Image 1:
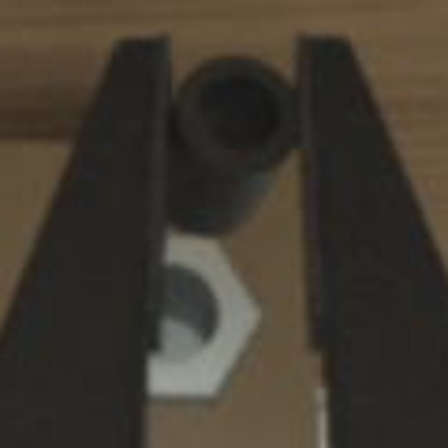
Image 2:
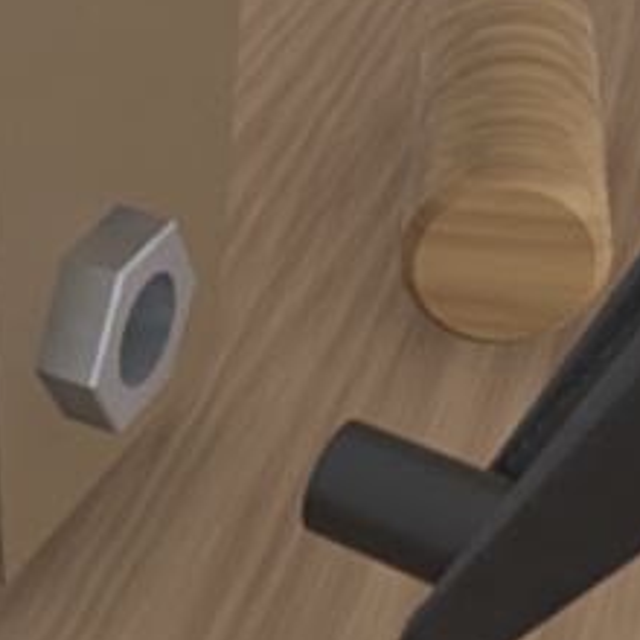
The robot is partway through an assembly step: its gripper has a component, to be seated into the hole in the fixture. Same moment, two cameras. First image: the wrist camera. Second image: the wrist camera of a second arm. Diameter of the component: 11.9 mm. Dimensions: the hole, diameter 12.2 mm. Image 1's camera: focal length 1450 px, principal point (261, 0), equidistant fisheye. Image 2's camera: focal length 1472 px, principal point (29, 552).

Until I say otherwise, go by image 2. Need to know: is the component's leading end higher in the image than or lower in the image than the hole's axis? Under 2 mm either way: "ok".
Lower
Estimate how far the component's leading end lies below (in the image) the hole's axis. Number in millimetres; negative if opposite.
8
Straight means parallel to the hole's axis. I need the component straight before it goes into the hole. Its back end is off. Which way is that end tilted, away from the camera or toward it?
Toward the camera.
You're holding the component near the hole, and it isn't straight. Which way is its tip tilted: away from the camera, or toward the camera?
away
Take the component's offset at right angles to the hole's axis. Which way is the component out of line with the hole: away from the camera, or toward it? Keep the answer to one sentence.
It is out of line away from the camera.
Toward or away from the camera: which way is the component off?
Away from the camera
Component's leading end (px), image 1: (204, 184)
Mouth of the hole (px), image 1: (166, 312)
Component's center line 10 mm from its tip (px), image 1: (222, 148)
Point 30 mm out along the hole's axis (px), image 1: (174, 227)
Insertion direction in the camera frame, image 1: [-0.09, 0.47, 0.88]
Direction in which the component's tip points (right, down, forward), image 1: [-0.20, 0.46, 0.86]
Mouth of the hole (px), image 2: (147, 330)
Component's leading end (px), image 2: (333, 475)
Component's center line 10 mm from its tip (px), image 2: (427, 515)
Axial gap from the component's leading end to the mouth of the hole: 22 mm
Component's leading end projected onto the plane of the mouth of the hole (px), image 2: (131, 407)
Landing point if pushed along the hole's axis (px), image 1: (195, 252)
